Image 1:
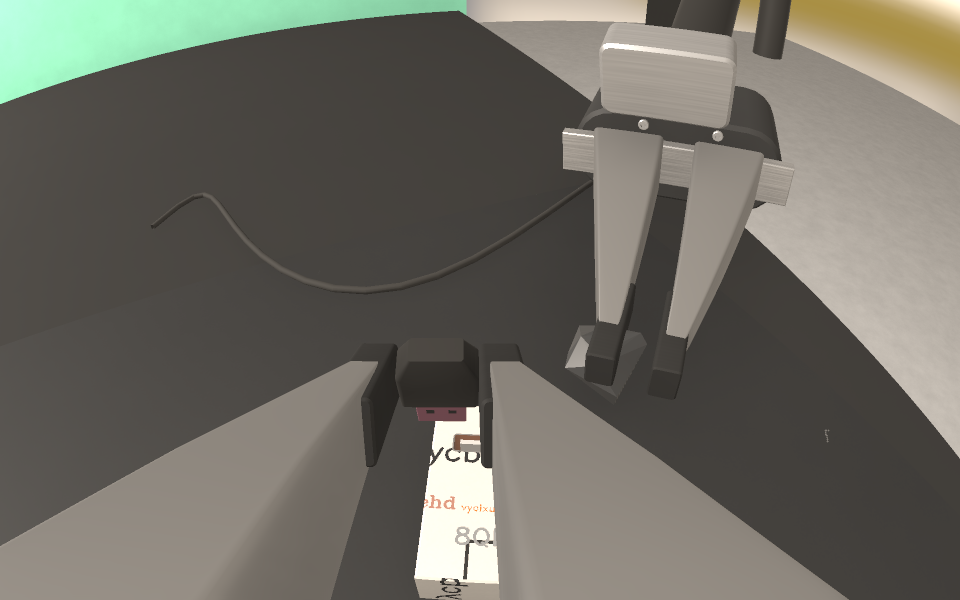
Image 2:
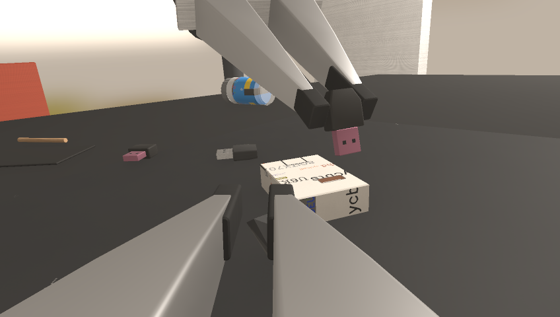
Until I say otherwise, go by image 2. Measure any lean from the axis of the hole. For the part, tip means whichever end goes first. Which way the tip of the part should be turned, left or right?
It should be turned to the left.

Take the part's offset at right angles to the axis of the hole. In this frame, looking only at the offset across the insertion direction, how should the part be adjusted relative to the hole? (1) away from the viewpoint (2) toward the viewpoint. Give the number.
2

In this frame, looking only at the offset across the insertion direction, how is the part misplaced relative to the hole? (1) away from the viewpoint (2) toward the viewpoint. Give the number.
1

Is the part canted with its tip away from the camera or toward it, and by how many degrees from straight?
Tip toward the camera, 11°

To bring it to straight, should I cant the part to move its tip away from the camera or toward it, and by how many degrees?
Tip away from the camera, 11°

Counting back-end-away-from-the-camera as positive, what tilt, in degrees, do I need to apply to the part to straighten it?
-11 degrees

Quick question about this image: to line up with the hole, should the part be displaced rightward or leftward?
It should be displaced leftward.
